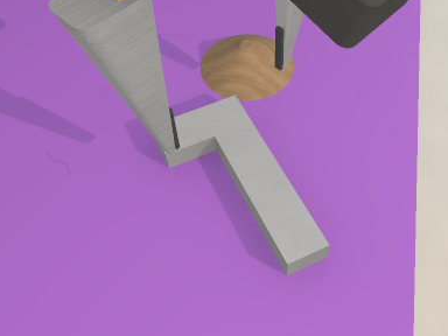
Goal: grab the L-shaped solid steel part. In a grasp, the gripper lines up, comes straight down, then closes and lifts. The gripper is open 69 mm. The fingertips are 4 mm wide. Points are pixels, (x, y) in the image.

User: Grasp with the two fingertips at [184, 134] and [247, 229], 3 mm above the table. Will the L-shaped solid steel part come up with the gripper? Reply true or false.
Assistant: false
